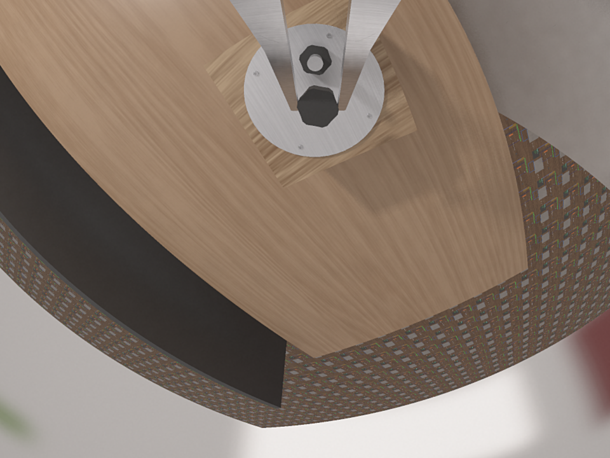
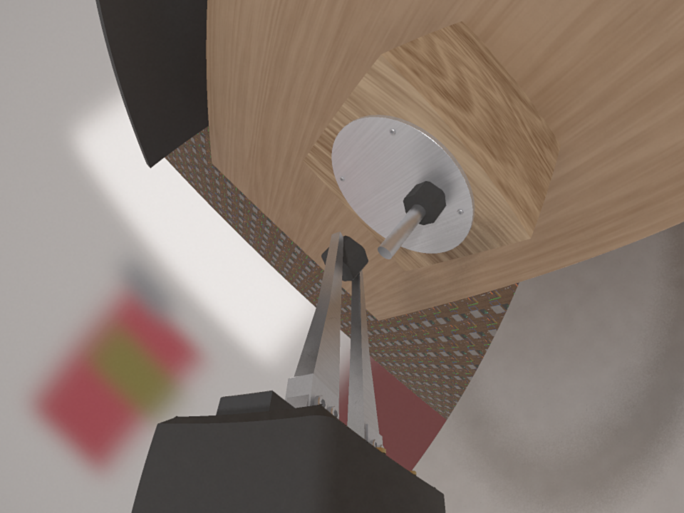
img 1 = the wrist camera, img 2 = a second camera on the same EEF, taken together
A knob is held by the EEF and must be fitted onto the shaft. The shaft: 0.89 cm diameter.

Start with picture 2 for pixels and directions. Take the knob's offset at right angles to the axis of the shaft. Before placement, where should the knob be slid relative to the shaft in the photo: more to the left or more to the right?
It should be slid more to the right.

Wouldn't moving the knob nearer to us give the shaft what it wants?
Yes

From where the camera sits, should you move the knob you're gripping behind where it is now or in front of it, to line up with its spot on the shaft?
In front

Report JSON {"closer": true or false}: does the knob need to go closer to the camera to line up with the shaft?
{"closer": true}
